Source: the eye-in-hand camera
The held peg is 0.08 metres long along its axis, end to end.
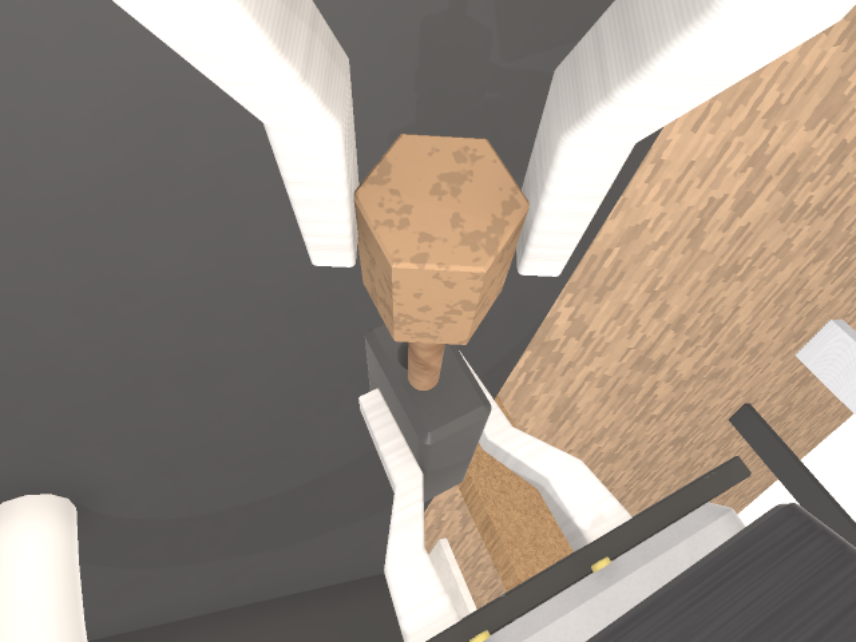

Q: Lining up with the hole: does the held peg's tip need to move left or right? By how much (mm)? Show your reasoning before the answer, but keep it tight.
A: Tip at (423, 375), hole at (415, 354)
Gap along the axis ≈ 0.5 mm
Pushed straight in, it lands at (423, 376)
Its miss has a component of 10.0 px right
Scale that way ≈ 4.01 px/mm
Offset = 10.0 / 4.01 = 2.5 mm
Final answer: 2.5 mm left
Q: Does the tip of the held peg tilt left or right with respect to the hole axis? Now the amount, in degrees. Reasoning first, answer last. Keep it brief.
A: Tip at (423, 375)
50 mm back along its center line: (432, 291)
If it were straight, that would be at (434, 268)
The difference has a component of 0.6 px left
At about 5.71 px/mm, that's 0.6 / 5.71 = 0.1 mm
Its tail end leans asin(0.1 / 50) = 0° that way
Final answer: 0°
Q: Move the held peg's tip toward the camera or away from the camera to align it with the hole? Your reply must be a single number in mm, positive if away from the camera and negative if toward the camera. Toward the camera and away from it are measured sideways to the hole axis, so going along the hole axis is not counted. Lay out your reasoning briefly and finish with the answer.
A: Tip at (423, 375), hole at (415, 354)
Gap along the axis ≈ 0.5 mm
Pushed straight in, it lands at (423, 376)
Its miss has a component of 21.5 px toward the camera
Scale that way ≈ 3.7 px/mm
Offset = 21.5 / 3.7 = 5.8 mm
Final answer: 5.8
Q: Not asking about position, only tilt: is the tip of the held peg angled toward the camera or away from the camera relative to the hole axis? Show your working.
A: Tip at (423, 375)
50 mm back along its center line: (432, 291)
If it were straight, that would be at (434, 268)
The difference has a component of 23.0 px toward the camera
At about 4.9 px/mm, that's 23.0 / 4.9 = 4.7 mm
Its tail end leans asin(4.7 / 50) = 5° that way, so its tip points away from the camera
Final answer: away
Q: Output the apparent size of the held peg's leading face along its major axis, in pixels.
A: 28
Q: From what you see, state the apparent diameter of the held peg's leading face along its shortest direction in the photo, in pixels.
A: 27
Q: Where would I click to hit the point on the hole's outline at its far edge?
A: (416, 337)
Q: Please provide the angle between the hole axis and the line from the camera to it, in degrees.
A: 24
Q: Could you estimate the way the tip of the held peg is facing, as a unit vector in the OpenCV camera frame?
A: [-0.04, 0.38, 0.92]
